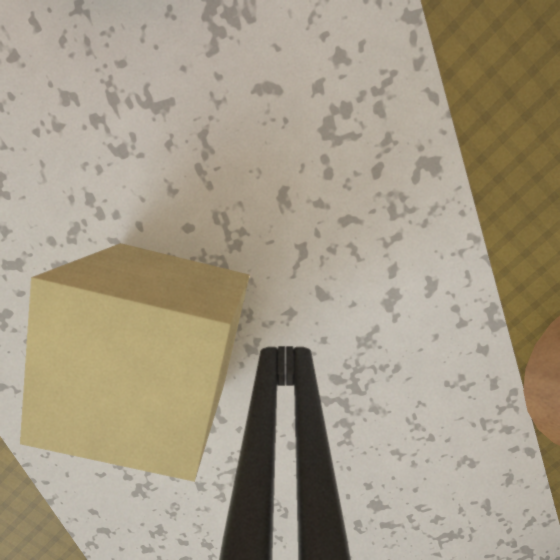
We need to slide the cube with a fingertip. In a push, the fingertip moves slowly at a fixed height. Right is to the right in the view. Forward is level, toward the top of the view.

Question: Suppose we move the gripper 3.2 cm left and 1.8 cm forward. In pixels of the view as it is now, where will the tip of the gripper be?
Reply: (188, 301)

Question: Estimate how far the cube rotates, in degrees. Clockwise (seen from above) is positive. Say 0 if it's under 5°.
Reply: -26

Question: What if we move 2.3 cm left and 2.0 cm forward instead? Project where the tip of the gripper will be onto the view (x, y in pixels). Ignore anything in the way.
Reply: (214, 296)
